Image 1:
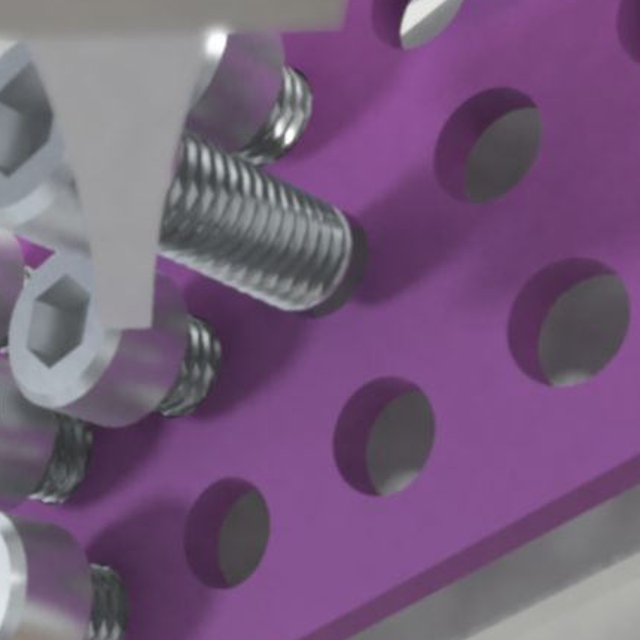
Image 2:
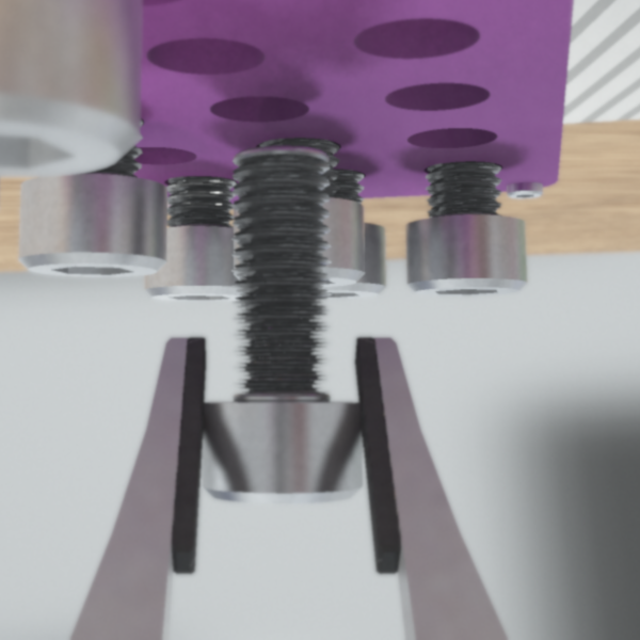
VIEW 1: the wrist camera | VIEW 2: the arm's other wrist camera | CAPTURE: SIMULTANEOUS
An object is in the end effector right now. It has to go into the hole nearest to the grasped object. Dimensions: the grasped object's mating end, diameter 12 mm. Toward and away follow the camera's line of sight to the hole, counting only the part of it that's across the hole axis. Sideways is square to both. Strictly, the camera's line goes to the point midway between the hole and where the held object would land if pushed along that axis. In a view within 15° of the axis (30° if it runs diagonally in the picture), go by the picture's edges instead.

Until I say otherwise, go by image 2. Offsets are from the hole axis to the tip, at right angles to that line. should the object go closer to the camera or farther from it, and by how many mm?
farther from the camera, 3 mm
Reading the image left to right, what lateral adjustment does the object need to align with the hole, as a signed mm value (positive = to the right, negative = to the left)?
-3 mm
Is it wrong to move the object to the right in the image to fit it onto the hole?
Yes
